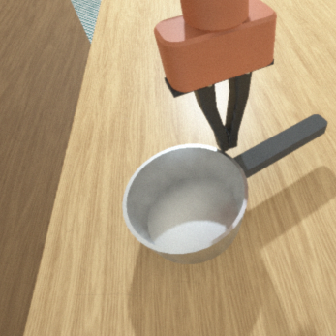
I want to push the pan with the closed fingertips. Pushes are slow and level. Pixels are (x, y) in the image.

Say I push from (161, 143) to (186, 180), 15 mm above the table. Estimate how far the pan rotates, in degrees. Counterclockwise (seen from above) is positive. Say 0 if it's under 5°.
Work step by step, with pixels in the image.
In the image, it goes mostly down.
The center of mass is at (199, 201).
The push's line passes through the center of mass.
Pushing down, through the center of mass, slides it with almost no turn.
Answer: 0
